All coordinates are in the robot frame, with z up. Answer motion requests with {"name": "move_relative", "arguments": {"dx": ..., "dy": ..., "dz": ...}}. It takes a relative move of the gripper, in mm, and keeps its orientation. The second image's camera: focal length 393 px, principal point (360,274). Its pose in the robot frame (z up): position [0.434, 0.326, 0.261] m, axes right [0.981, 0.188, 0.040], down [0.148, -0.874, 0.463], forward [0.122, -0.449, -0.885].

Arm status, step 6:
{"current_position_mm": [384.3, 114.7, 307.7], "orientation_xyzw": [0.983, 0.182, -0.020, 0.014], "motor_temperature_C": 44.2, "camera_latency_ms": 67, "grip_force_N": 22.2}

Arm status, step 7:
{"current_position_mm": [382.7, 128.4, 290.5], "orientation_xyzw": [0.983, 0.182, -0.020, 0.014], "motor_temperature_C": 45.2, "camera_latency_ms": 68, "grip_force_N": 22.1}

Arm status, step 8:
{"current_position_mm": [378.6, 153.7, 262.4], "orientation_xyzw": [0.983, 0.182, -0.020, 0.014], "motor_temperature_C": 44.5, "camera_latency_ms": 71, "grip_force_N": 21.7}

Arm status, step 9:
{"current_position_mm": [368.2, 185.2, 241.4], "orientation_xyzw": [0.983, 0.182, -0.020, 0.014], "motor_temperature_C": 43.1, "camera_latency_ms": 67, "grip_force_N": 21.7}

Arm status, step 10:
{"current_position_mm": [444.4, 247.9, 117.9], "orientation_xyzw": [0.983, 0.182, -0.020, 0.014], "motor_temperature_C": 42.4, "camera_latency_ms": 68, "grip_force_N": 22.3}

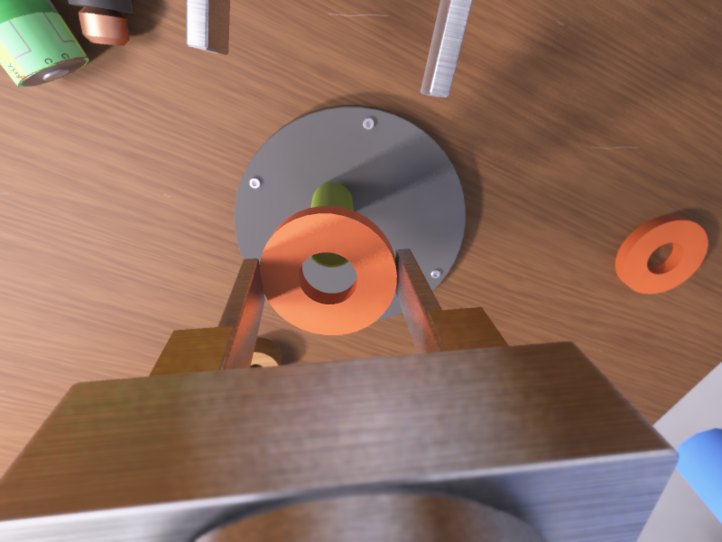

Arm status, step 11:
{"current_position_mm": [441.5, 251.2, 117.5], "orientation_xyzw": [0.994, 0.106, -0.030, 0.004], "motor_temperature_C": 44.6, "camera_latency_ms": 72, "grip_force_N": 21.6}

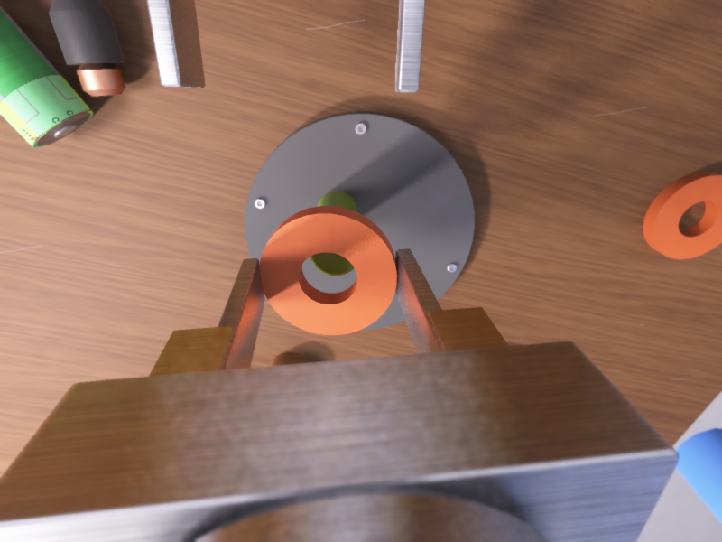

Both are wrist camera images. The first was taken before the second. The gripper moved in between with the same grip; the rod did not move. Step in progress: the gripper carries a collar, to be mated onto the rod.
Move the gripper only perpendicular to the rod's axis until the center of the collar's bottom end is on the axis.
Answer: {"name": "move_relative", "arguments": {"dx": 1.8, "dy": 0.8, "dz": 0.0}}

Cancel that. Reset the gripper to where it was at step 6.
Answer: {"name": "move_relative", "arguments": {"dx": -57.2, "dy": -136.5, "dz": 190.2}}
